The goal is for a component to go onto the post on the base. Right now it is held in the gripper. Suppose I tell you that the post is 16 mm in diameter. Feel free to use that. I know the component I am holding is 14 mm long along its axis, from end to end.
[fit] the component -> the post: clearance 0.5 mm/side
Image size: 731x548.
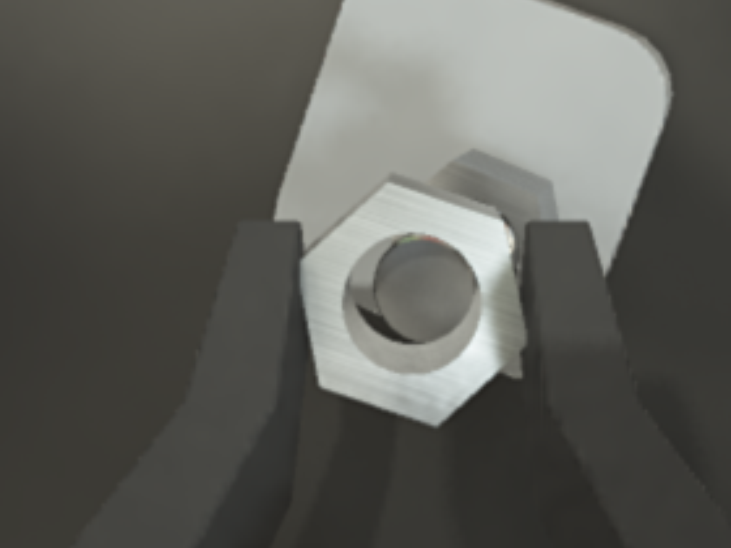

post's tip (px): [423, 291]
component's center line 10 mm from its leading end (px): [412, 297]
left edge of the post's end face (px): [375, 286]
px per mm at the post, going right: 6.9
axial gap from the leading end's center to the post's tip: 5 mm
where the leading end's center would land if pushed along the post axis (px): [424, 271]
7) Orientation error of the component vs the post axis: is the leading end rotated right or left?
left
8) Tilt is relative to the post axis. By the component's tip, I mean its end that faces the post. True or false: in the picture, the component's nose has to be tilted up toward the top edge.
True
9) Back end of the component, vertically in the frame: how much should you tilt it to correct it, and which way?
5°, down
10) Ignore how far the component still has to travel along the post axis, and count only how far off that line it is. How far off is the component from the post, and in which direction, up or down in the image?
3 mm up
